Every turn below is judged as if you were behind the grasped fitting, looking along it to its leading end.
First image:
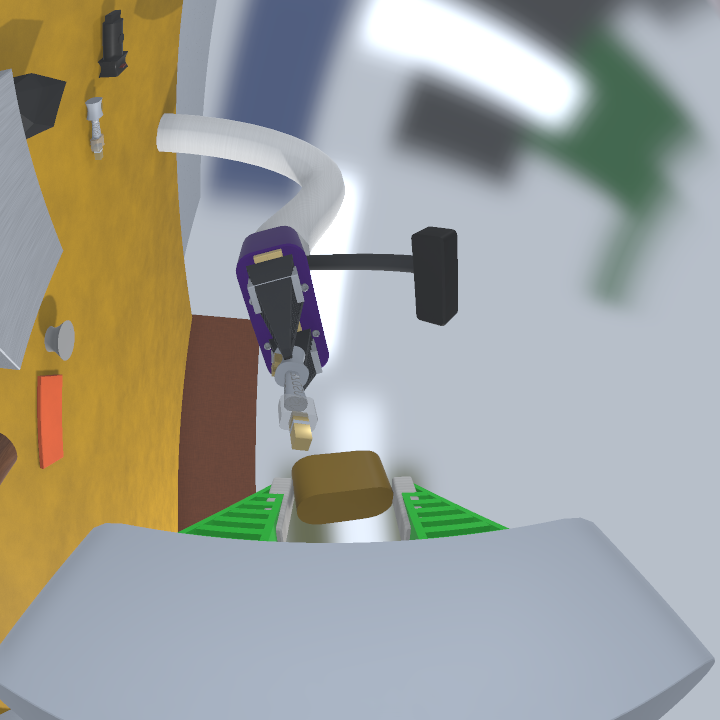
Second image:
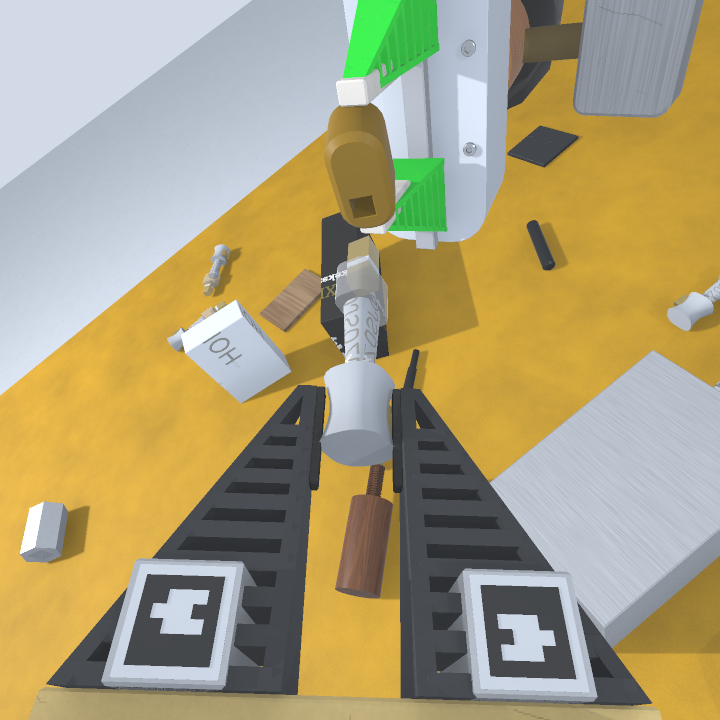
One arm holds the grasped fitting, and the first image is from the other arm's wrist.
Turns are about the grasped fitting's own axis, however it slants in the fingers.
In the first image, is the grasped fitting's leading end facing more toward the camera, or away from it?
toward

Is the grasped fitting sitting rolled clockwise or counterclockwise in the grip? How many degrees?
28.7° counterclockwise
